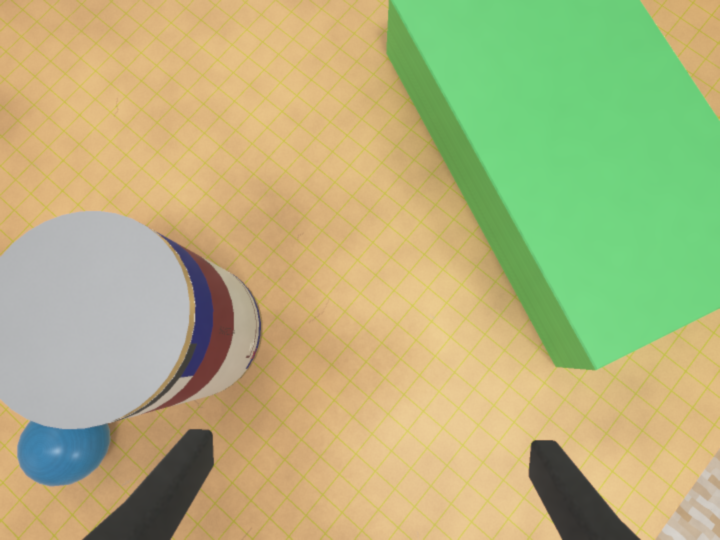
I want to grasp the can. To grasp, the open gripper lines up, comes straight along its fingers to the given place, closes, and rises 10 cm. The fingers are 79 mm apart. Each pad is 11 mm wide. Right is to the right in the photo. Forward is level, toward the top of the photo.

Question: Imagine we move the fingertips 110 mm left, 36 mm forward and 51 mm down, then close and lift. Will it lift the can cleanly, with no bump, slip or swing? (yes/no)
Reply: no

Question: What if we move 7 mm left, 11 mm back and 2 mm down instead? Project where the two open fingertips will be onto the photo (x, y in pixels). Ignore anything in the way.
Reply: (187, 493) and (500, 504)

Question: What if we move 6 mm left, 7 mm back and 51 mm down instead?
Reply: (242, 441) and (466, 448)

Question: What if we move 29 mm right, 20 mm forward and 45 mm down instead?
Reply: (339, 364) and (568, 371)

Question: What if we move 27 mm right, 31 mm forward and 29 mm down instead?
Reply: (331, 331) and (580, 337)

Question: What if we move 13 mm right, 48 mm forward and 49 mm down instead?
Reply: (299, 285) and (514, 290)

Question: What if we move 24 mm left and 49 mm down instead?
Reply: (193, 421) and (416, 428)

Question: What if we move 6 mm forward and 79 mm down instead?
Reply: (276, 395) and (466, 400)

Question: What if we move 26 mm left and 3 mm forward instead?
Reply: (114, 434) and (425, 444)
